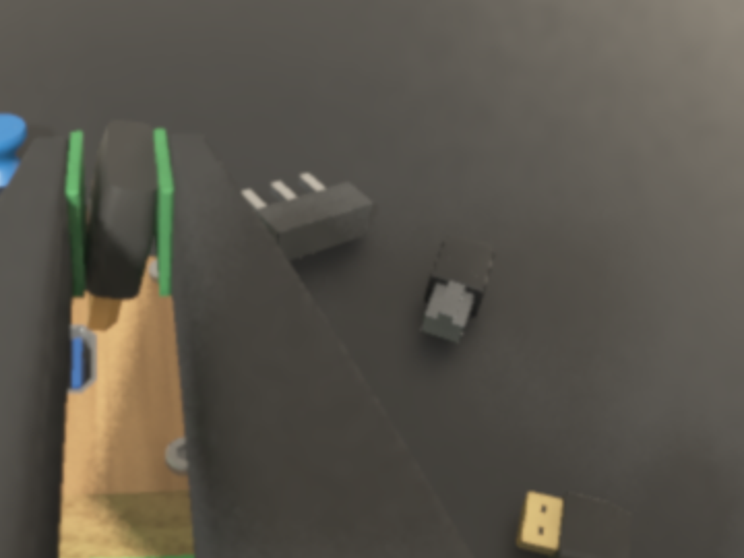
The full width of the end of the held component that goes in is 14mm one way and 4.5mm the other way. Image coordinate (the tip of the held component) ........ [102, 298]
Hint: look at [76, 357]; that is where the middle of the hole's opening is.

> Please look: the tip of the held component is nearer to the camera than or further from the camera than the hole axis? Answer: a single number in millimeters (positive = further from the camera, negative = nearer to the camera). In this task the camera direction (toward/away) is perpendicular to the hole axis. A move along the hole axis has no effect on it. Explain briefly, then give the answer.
Lower end at [102, 298], hole at [76, 357]
Gap along the axis ≈ 17.0 mm
Pushed straight in, it lands at [107, 374]
Its miss has a component of 19.2 px nearer to the camera
Scale that way ≈ 4.25 px/mm
Offset = 19.2 / 4.25 = 4.5 mm
Final answer: -4.5

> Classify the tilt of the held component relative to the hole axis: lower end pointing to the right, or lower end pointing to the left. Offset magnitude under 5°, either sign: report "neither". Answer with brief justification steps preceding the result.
Lower end at [102, 298]
20 mm back along its center line: [123, 195]
If it were straight, that would be at [95, 187]
The difference has a component of 27.1 px to the right
At about 7.39 px/mm, that's 27.1 / 7.39 = 3.7 mm
Its tail end leans asin(3.7 / 20) = 11° that way, so its lower end points to the left
Final answer: Left

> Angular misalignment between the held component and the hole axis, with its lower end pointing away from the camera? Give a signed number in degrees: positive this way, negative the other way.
6
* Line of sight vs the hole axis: 45°
